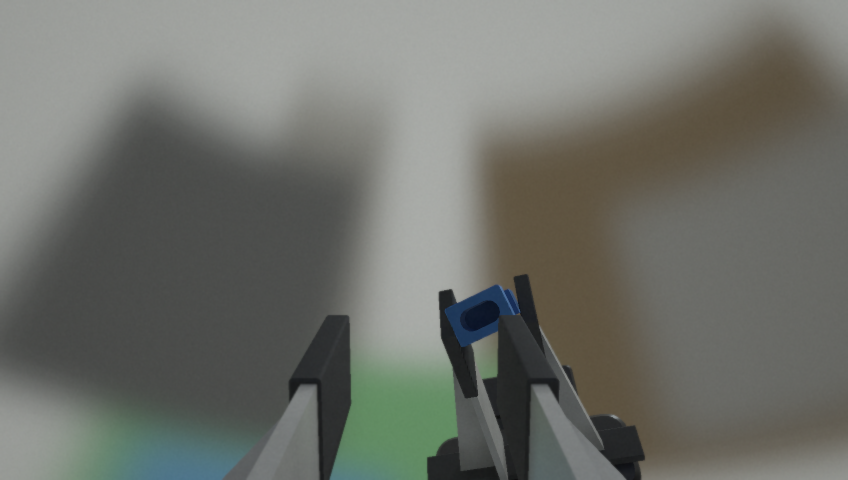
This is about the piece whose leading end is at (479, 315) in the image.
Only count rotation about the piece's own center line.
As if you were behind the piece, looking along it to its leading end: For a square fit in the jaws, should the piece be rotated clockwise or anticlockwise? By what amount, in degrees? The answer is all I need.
Anticlockwise, 14 degrees
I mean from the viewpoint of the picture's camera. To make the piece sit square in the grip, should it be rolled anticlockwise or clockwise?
Clockwise
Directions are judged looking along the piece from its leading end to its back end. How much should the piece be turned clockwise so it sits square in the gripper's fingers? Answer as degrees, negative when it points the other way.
14
